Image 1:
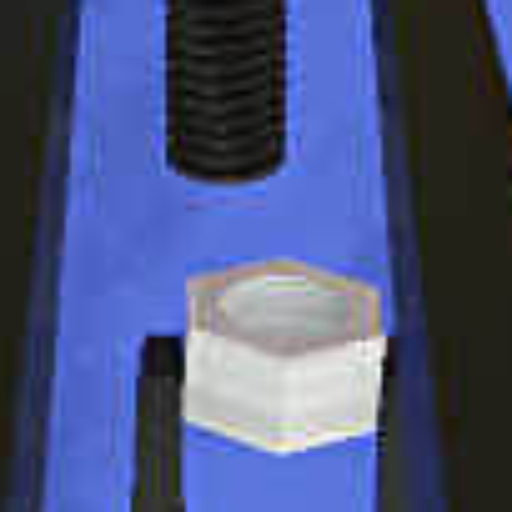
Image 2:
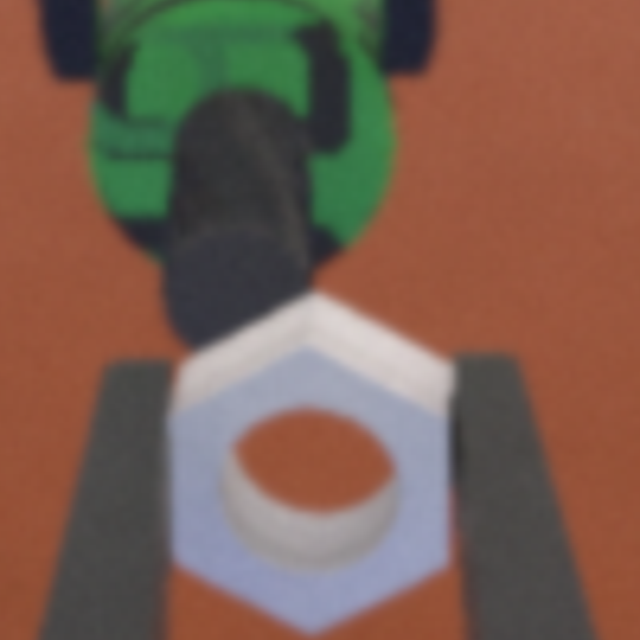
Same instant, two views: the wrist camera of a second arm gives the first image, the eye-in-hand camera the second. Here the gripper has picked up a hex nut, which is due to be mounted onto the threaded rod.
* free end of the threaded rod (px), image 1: (225, 160)
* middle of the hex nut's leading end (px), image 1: (285, 306)
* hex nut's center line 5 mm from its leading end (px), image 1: (278, 394)
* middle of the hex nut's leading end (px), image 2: (318, 433)
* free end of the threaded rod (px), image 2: (237, 297)
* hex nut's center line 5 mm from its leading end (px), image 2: (309, 490)
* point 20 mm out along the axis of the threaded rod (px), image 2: (230, 516)
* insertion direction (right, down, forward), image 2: [-0.01, -0.41, 0.91]
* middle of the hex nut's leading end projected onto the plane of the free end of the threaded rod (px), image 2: (316, 340)
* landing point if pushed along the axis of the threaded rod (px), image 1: (286, 143)

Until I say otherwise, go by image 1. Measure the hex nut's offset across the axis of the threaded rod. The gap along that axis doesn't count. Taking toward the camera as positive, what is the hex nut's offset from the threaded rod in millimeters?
-1.9 mm

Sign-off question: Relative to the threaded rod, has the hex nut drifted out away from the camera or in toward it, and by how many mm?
Out away from the camera, 1.9 mm

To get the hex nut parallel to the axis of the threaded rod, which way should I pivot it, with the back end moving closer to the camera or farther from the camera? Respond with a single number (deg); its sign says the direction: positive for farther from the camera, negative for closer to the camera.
0.2

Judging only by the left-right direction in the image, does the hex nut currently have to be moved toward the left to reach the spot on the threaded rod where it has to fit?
Yes

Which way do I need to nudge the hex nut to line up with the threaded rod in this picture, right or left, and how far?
Left, 2.9 mm

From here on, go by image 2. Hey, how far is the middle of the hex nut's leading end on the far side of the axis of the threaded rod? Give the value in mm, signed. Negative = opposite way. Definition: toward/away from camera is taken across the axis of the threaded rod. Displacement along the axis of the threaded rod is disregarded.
1.8

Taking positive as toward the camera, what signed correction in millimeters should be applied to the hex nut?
+1.8 mm

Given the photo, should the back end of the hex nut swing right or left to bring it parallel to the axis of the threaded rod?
right
